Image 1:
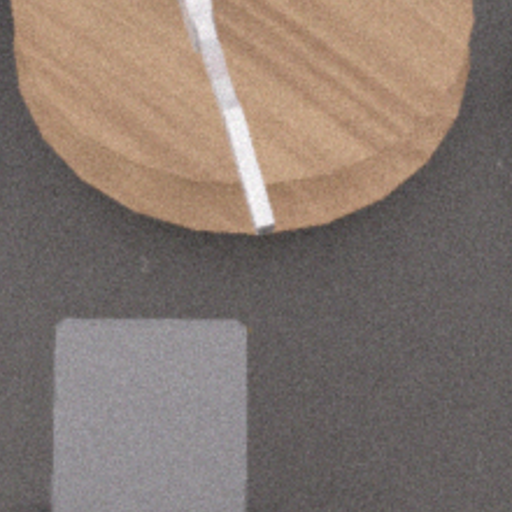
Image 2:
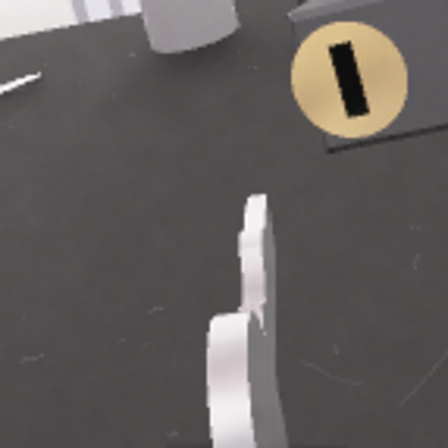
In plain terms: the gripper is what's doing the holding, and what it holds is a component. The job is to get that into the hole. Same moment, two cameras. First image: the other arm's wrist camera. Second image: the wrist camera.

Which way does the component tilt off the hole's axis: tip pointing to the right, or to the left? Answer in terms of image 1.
right
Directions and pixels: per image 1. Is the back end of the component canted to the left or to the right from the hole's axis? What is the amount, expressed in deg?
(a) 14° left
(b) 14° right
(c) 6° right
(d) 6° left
a
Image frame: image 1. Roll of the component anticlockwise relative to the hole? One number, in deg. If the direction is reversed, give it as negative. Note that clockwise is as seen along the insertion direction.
-7
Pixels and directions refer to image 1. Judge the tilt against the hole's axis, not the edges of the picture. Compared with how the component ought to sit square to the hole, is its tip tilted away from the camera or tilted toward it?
Toward it
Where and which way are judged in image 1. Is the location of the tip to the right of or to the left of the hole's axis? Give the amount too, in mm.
9.4 mm right
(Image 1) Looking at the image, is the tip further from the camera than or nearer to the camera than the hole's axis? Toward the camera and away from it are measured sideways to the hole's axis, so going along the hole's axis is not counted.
further
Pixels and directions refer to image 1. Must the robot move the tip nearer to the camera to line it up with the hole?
yes
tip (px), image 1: (266, 229)
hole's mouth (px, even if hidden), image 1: (189, 330)
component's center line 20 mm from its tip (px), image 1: (228, 106)
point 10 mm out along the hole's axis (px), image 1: (190, 247)
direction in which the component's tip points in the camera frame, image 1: [0.20, 0.94, -0.28]
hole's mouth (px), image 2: (349, 80)
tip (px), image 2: (258, 205)
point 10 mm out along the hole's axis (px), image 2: (329, 99)
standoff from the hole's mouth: 14.9 mm
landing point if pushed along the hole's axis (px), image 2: (292, 168)
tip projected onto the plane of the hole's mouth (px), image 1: (266, 342)
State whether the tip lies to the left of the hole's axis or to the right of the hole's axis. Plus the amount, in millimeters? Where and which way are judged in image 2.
7.2 mm left
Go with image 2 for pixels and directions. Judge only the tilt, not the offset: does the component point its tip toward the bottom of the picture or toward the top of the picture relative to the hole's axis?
up
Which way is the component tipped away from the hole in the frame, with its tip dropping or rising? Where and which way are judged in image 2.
rising
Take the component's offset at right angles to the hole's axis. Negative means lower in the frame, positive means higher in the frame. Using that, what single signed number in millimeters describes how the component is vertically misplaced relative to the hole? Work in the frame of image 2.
-12.0 mm
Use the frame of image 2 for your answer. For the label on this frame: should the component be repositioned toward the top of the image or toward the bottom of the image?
Top
